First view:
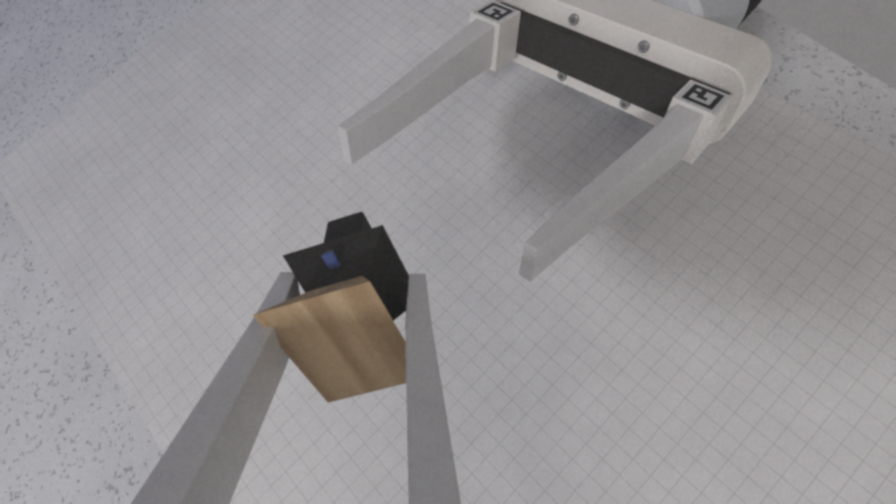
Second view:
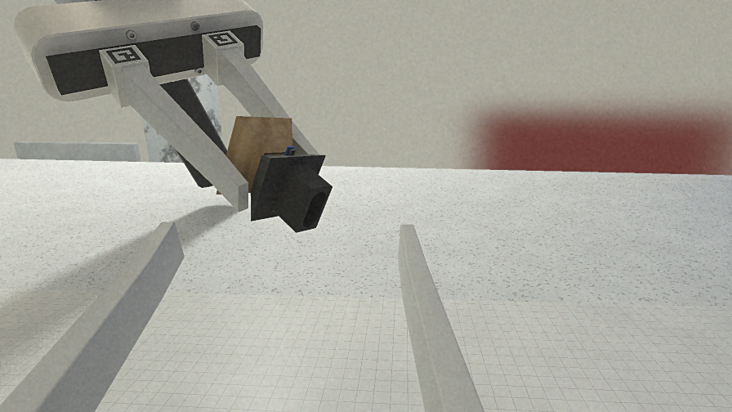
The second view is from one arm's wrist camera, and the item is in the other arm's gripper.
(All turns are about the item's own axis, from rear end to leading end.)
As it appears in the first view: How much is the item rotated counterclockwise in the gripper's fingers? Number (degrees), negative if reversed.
20

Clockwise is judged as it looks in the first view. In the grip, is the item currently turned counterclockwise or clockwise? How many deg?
20° counterclockwise
